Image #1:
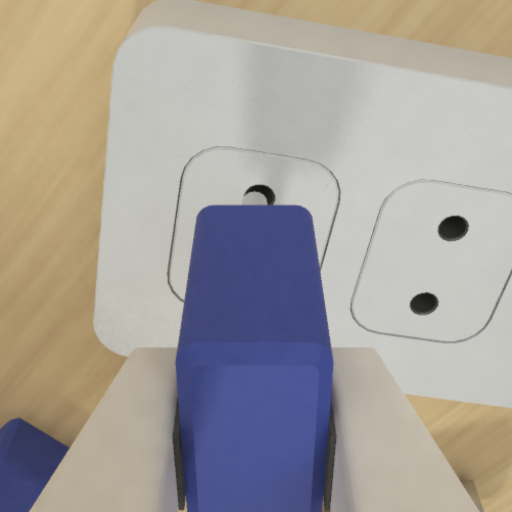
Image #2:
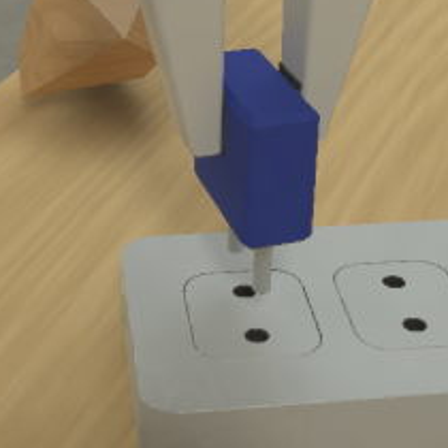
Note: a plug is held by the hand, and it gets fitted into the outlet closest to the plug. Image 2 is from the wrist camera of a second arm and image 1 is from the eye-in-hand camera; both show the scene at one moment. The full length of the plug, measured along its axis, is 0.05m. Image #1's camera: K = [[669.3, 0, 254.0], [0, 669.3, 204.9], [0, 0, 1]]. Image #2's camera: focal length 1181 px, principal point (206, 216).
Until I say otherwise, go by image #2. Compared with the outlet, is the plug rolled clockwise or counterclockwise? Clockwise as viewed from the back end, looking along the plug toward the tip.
counterclockwise

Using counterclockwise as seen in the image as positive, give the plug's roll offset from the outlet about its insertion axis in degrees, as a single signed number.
10

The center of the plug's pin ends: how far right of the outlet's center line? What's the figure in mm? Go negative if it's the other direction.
-0.9

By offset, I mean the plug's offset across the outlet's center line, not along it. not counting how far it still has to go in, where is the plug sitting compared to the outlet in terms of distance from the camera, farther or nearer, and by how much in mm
farther, 4.6 mm

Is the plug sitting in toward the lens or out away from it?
out
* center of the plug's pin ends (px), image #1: (254, 246)
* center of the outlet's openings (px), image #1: (250, 239)
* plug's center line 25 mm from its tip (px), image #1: (254, 338)
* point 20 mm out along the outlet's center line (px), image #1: (250, 302)
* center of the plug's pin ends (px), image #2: (248, 269)
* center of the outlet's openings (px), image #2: (250, 312)
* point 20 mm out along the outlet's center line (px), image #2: (253, 243)
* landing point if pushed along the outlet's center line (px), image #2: (247, 302)
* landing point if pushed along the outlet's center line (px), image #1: (254, 219)

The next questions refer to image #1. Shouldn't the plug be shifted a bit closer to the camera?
No

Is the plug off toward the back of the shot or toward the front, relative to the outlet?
Toward the front

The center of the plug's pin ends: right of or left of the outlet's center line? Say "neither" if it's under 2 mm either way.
neither

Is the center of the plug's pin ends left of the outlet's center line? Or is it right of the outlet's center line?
right
